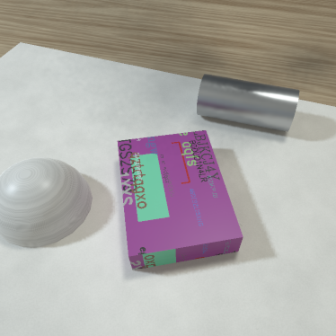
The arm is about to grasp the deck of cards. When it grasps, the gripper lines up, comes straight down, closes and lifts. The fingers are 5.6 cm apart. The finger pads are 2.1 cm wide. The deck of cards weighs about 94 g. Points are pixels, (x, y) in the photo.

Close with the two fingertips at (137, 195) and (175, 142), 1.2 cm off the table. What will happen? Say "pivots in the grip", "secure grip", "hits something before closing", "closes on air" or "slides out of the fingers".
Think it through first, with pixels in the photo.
Way in: a finger hits the deck of cards at (150, 195).
Answer: hits something before closing
